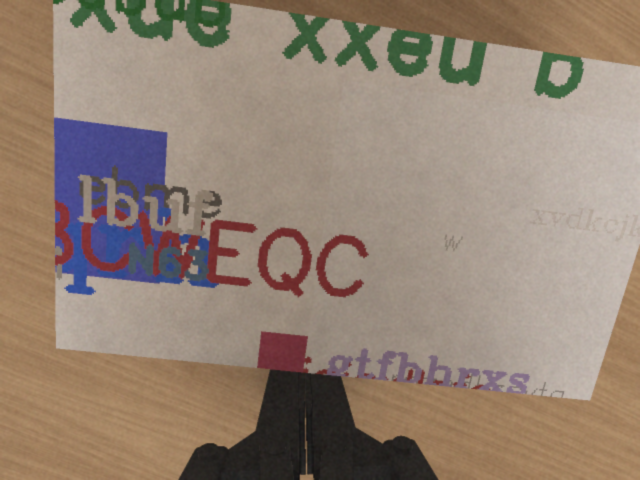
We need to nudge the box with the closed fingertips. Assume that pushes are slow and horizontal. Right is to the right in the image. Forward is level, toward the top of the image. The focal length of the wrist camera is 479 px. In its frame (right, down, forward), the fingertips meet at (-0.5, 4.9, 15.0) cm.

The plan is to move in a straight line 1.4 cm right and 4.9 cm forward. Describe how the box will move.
It slides, and turns counterclockwise by about 10° (seen from above).
